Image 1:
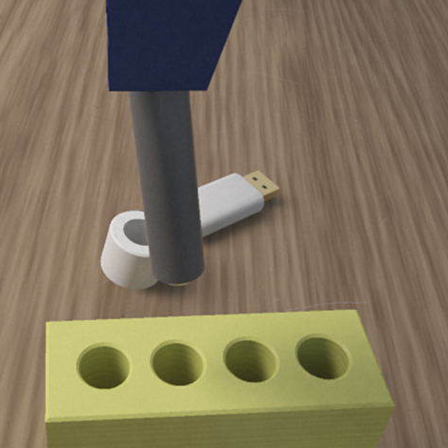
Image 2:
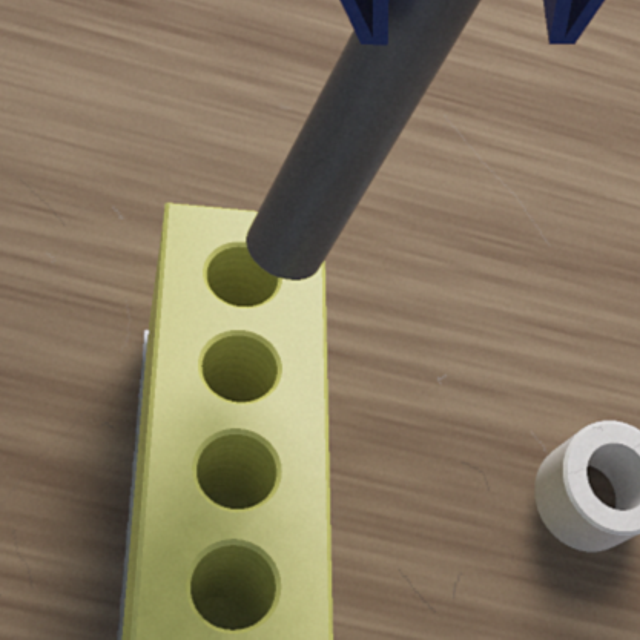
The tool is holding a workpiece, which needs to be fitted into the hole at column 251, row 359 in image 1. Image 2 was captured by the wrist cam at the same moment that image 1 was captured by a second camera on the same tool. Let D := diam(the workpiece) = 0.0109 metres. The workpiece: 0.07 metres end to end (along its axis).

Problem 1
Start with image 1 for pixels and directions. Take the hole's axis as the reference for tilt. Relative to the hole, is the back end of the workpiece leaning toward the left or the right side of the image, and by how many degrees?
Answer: Toward the left side, 10 degrees
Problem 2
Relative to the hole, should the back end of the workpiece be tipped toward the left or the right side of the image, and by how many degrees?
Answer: Toward the right side, 10 degrees
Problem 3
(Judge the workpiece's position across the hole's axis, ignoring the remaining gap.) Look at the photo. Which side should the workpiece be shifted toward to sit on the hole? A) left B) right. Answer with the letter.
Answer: B
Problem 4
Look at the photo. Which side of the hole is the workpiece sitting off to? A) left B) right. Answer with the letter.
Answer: A
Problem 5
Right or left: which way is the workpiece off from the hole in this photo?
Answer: It's off to the left.
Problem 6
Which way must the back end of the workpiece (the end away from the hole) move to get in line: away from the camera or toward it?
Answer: Toward it
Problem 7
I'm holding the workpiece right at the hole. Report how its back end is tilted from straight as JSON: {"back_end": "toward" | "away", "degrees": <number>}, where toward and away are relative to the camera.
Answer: {"back_end": "away", "degrees": 10}
